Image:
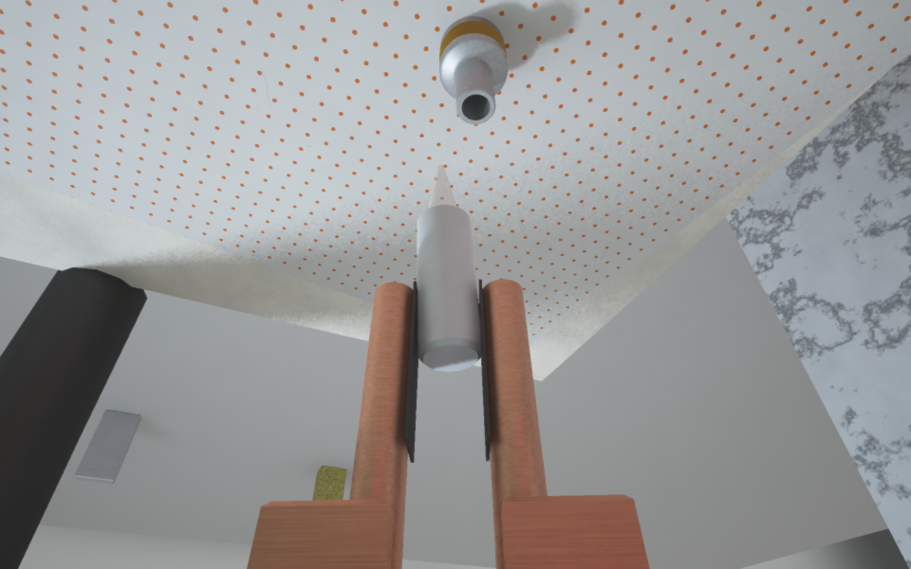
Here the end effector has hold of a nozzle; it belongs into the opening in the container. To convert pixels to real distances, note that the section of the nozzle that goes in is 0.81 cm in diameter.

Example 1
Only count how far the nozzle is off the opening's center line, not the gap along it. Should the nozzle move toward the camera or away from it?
away

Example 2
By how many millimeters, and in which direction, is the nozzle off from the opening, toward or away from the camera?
8.0 mm toward the camera

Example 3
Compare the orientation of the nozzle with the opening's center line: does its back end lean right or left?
Right

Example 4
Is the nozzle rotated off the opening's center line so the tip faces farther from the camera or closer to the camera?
Closer

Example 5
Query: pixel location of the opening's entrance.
(475, 107)

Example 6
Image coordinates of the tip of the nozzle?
(441, 167)

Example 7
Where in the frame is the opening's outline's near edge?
(475, 94)

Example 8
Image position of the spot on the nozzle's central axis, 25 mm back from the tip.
(444, 239)

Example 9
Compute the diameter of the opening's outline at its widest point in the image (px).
29

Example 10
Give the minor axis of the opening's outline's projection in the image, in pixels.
26

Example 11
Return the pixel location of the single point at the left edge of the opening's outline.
(461, 108)

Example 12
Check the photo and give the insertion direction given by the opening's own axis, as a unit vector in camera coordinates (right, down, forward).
[-0.01, -0.76, 0.65]

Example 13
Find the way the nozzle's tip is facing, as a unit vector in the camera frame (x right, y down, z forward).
[-0.05, -0.80, 0.60]

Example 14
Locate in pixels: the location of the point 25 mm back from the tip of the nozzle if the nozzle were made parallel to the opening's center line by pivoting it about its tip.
(439, 234)

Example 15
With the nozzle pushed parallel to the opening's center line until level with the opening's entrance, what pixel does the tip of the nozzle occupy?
(442, 85)
